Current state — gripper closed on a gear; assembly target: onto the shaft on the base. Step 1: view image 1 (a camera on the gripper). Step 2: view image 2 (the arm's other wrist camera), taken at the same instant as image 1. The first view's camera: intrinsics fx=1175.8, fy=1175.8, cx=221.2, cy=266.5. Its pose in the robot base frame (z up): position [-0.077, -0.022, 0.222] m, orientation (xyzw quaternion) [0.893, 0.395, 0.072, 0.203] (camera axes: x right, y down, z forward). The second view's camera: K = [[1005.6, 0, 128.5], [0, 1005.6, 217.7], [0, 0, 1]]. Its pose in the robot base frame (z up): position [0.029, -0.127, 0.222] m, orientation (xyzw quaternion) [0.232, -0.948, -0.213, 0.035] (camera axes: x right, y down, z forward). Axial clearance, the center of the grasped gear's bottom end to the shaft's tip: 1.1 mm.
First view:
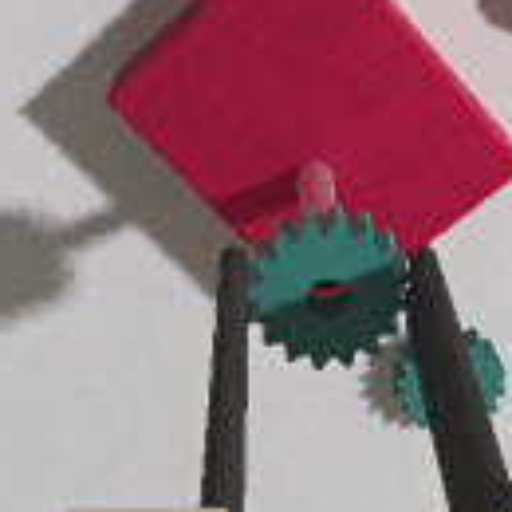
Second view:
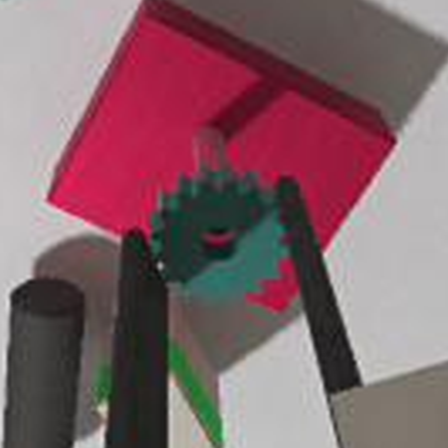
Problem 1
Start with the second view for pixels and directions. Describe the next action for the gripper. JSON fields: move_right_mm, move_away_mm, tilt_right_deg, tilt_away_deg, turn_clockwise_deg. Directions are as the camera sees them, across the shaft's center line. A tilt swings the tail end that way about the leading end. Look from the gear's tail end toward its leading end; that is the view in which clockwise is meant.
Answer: {"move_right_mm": 0.0, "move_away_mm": 0.0, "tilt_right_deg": 0, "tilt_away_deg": 0, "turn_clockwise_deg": 0}
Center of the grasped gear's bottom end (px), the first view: (325, 276)
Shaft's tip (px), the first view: (325, 273)
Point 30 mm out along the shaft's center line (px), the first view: (336, 373)
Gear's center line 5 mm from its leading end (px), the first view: (327, 290)
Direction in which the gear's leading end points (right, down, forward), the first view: [0.04, -0.42, 0.91]
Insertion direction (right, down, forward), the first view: [0.03, -0.42, 0.91]
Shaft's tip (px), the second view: (217, 221)
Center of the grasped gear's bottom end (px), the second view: (217, 224)
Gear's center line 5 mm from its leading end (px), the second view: (219, 237)
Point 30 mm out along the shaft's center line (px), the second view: (226, 307)
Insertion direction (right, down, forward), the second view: [0.03, -0.42, 0.91]
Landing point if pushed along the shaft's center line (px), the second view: (217, 221)
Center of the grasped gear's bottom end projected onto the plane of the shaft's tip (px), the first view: (325, 272)
